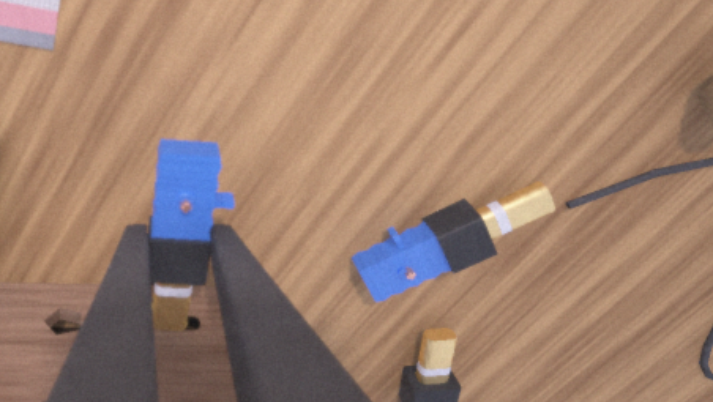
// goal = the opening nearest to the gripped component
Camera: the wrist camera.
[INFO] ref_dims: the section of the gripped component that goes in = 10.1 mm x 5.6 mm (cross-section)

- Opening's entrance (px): [182, 322]
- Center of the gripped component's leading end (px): [168, 323]
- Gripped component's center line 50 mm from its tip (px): [187, 172]
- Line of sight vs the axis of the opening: 47.5 deg
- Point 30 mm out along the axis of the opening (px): [190, 237]
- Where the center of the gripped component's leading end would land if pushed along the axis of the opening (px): [167, 331]
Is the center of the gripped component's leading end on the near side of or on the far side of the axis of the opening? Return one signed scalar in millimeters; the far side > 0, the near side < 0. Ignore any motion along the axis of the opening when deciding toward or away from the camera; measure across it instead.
-4
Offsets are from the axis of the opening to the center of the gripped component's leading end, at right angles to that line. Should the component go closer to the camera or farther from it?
Farther
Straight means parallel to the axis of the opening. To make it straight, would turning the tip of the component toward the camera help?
Yes
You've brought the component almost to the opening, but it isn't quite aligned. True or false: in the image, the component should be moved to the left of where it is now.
False
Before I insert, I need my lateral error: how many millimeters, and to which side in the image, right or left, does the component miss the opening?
4 mm, left
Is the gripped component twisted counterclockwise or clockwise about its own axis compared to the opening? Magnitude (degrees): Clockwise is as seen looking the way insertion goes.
Clockwise, 1.6 deg
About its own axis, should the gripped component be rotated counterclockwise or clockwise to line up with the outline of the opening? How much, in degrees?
Counterclockwise, 1.6 deg
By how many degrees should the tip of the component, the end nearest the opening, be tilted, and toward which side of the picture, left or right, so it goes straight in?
1.8° to the right
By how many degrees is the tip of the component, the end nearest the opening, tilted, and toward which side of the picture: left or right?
1.8° to the left
